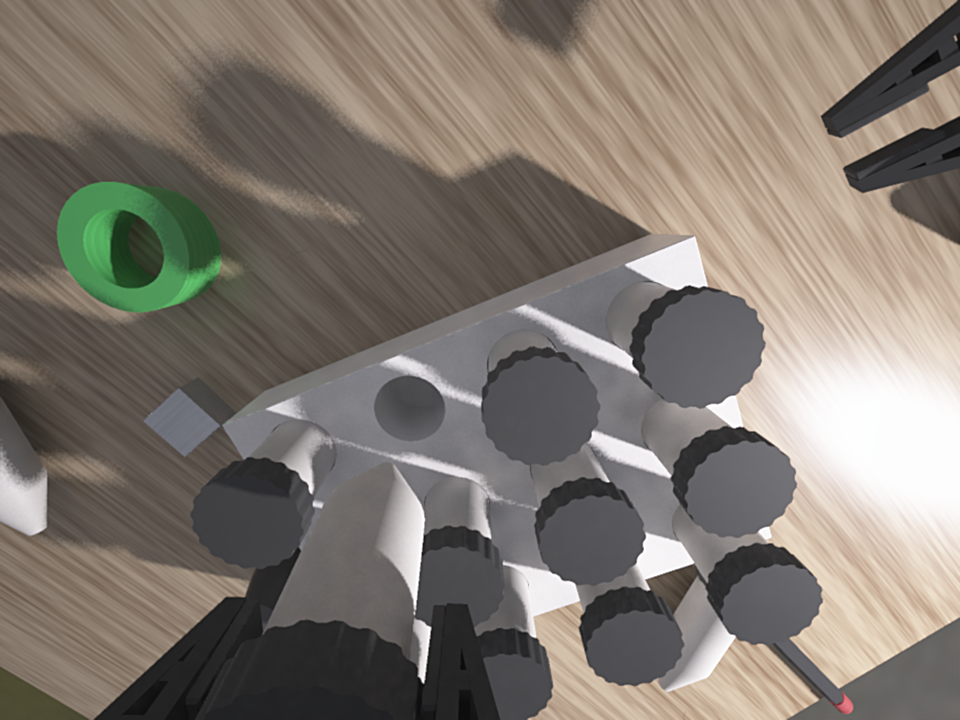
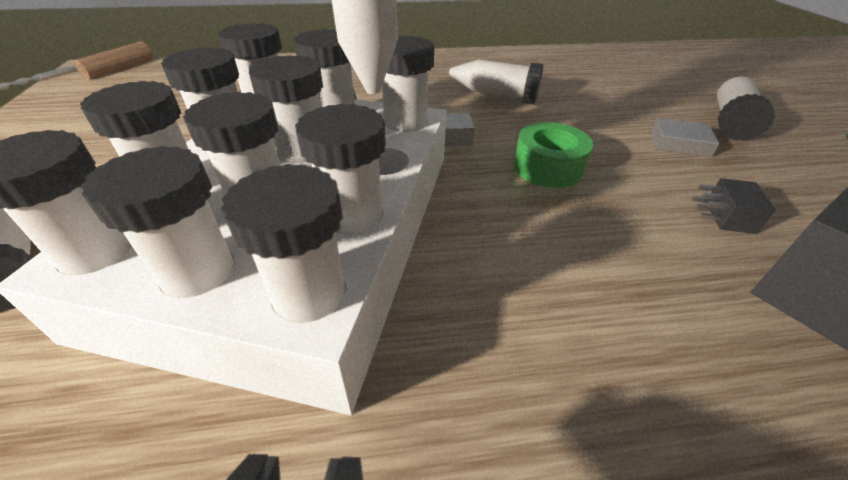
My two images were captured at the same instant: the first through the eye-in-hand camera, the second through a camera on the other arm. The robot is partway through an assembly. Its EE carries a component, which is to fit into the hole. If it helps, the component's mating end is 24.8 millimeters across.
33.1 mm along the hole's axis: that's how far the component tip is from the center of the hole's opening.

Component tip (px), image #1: (386, 471)
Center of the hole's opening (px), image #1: (409, 409)
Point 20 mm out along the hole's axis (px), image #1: (401, 434)
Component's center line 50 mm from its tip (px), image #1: (346, 616)
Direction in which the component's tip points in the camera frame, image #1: [-0.05, -0.29, 0.95]
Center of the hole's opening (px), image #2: (383, 160)
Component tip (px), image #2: (373, 91)
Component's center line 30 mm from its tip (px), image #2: (366, 17)
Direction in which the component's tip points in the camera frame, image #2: [0.01, 0.71, 0.70]
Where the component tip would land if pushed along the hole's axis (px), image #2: (378, 155)
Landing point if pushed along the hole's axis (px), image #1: (403, 423)
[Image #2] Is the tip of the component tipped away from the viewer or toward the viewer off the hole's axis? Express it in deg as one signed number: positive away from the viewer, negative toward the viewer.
1
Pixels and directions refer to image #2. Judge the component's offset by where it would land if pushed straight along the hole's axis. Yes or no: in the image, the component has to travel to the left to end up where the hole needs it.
No
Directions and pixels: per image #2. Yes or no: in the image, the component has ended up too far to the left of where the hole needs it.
Yes
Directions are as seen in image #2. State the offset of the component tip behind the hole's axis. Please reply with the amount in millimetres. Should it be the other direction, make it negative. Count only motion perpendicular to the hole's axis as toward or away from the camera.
5.5
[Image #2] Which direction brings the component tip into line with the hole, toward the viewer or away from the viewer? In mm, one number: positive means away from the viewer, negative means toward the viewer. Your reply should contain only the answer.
-5.5
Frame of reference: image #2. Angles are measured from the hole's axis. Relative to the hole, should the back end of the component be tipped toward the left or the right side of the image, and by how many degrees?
Toward the right side, 2 degrees
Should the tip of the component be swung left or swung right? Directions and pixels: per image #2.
It should be swung left.
